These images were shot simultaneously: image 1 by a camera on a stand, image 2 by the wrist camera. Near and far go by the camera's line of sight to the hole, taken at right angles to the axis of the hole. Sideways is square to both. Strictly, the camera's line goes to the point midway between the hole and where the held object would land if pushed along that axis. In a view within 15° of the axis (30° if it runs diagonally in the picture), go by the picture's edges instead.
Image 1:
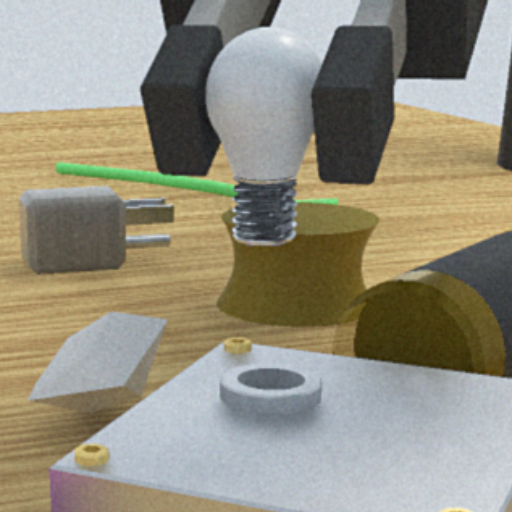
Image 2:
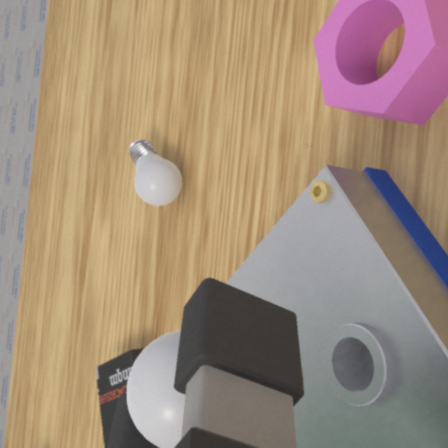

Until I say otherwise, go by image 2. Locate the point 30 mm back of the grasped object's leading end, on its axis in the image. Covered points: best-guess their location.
(165, 391)
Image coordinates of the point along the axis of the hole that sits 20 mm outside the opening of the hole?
(296, 374)
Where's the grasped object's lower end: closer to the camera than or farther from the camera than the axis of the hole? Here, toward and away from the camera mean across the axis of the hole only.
closer
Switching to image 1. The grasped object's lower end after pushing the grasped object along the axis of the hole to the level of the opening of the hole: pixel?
(258, 373)
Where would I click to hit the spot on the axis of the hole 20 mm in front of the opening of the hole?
(276, 277)
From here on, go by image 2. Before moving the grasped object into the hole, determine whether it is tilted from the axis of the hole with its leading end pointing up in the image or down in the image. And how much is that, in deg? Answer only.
down, 3°
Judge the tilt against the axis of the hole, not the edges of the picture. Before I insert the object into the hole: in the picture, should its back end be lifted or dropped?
Dropped
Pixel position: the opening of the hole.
(352, 364)
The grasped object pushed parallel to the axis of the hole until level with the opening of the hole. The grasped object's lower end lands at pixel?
(364, 363)
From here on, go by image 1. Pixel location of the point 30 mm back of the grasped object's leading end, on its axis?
(266, 66)
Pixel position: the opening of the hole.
(271, 378)
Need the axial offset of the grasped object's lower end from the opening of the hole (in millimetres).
27 mm
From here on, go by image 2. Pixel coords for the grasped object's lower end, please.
(286, 378)
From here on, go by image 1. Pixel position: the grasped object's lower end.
(264, 237)
